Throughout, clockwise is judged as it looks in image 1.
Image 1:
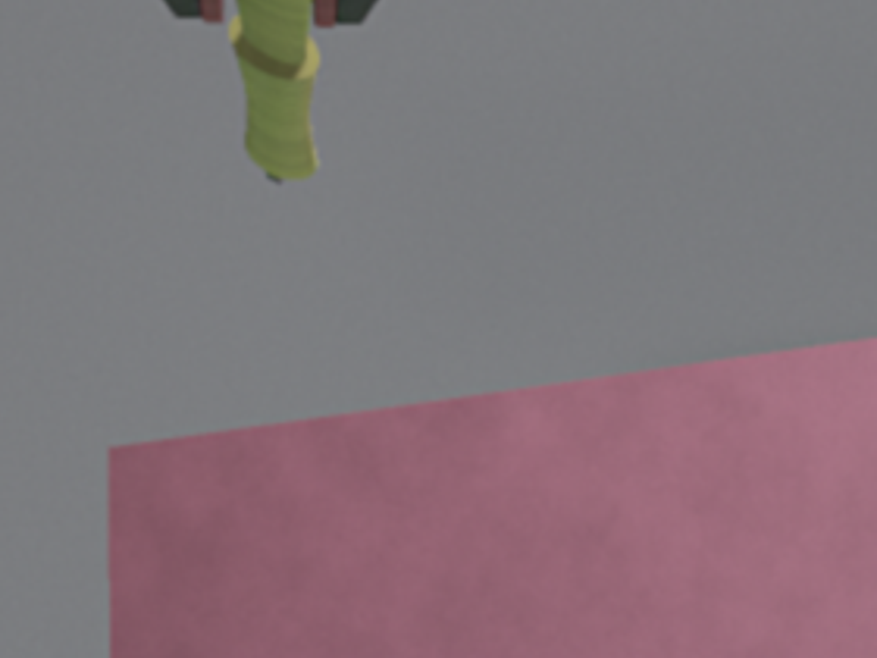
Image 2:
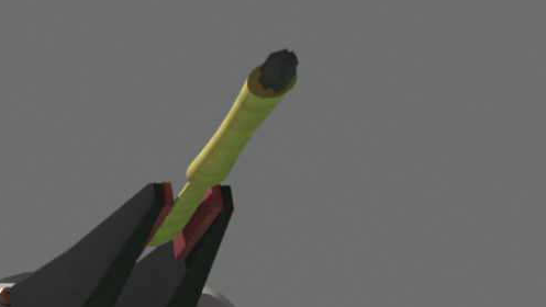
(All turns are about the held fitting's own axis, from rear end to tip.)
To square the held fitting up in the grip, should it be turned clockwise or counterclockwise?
Counterclockwise

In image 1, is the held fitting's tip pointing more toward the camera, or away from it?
Away
